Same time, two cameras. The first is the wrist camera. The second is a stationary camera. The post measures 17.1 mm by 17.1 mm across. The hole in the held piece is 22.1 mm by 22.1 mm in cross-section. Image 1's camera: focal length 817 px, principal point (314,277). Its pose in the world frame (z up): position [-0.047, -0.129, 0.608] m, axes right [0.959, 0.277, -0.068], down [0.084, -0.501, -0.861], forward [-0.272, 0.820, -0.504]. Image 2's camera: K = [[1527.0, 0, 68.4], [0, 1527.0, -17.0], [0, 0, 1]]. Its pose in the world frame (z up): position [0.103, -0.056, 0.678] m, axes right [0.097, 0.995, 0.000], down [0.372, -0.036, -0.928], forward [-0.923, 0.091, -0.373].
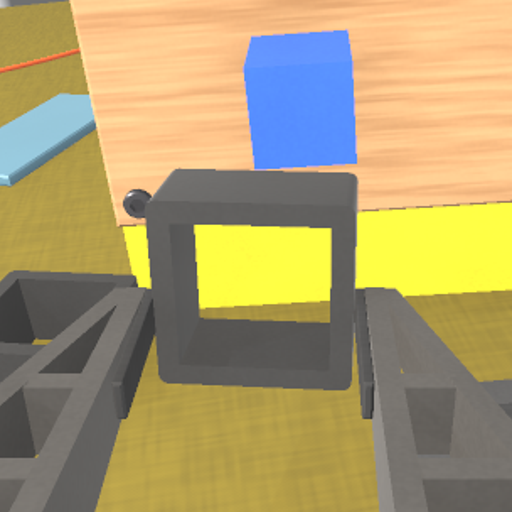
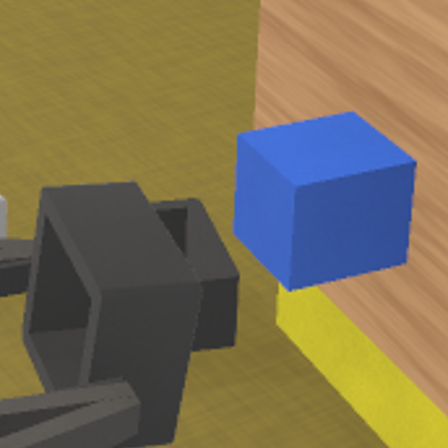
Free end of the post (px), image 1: (301,117)
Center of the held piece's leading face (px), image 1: (265,257)
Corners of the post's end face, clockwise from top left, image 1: (243,68), (352,61), (357,163), (254,170)
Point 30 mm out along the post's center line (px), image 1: (299,195)
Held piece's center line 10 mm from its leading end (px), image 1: (256,284)
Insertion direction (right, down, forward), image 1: [0.00, -0.50, 0.86]
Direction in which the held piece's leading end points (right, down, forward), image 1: [0.07, -0.41, 0.91]
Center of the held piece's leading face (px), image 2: (153,309)
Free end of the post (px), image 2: (262,211)
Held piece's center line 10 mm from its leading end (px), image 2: (91,314)
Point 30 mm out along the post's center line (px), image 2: (71,252)
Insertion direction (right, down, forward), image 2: [0.93, -0.14, 0.35]
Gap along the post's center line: 13.8 mm
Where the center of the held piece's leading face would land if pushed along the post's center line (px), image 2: (235,289)
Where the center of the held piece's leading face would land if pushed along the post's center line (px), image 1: (269,218)
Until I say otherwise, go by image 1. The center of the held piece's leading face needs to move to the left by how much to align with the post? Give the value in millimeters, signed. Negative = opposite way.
-4.1
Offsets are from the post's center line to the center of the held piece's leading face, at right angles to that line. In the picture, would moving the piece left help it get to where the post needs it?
No
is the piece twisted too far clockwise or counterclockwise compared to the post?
clockwise
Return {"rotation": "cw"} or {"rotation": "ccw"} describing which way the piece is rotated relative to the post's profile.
{"rotation": "cw"}
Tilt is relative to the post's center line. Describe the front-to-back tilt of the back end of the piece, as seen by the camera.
Leaning toward the camera
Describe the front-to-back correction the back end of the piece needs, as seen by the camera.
Leaning away from the camera
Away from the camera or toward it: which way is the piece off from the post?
away
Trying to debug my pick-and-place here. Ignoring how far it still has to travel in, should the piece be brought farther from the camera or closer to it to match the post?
Closer
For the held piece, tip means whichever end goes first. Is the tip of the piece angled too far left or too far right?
Too far right
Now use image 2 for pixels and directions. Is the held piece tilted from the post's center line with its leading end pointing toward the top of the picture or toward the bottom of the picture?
Down
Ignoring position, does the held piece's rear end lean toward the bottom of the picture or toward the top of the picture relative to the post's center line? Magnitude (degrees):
7 degrees up
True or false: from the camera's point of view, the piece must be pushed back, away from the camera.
False
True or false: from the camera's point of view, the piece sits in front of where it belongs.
False
